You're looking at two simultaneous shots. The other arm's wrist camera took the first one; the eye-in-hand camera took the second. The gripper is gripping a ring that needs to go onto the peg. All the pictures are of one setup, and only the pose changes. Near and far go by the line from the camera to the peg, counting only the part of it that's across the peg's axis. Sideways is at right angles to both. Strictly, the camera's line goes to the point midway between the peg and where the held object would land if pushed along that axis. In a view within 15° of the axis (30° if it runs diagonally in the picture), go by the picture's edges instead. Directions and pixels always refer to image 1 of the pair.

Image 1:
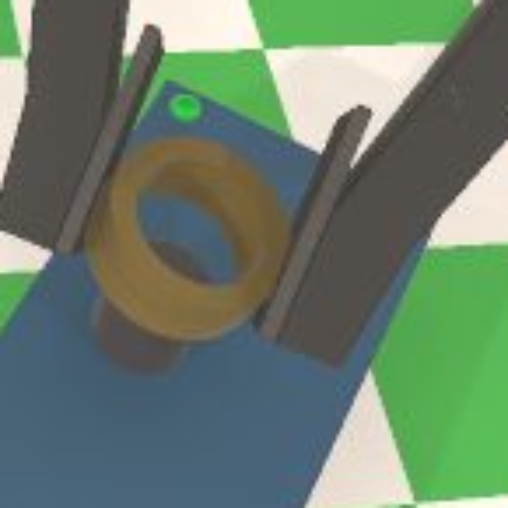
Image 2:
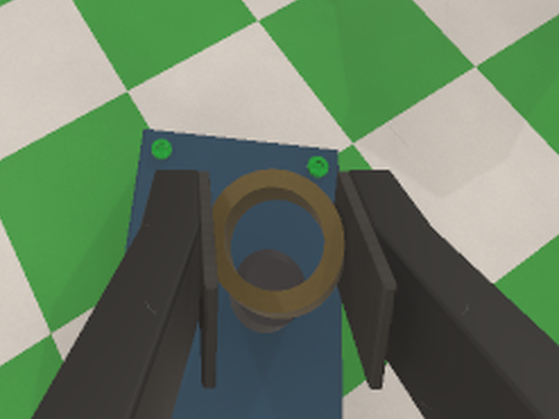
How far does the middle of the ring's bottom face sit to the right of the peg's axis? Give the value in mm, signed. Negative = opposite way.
0
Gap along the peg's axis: 12 mm

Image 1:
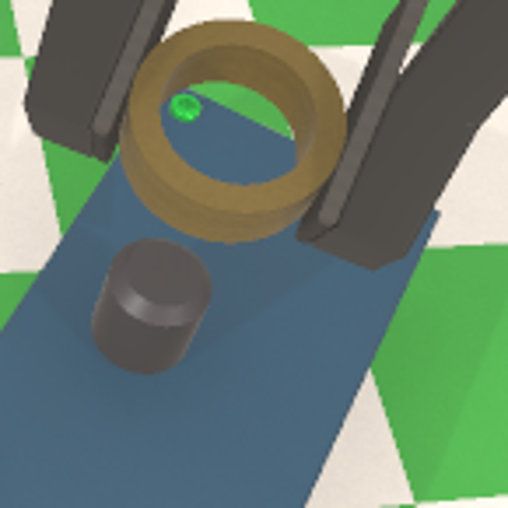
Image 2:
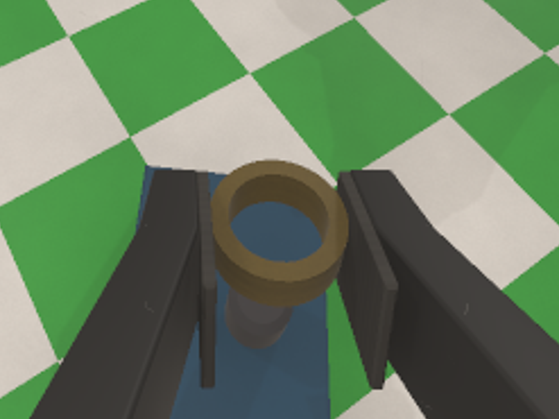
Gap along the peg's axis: 31 mm

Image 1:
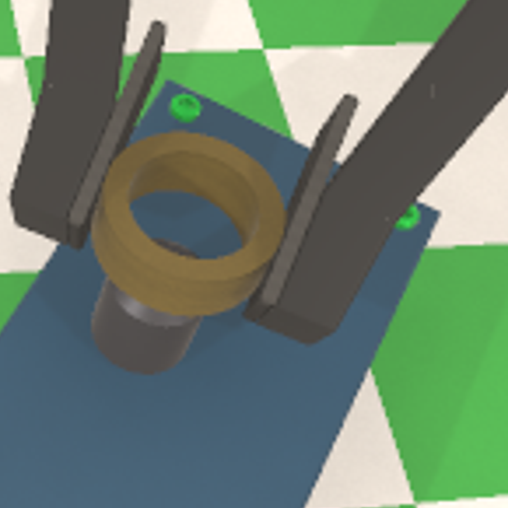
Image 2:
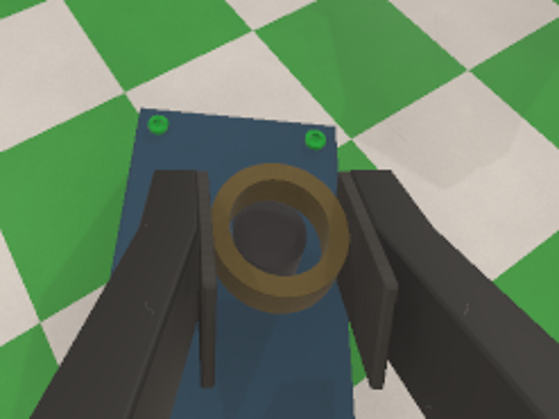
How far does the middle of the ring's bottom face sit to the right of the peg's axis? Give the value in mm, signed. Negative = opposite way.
0
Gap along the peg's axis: 2 mm
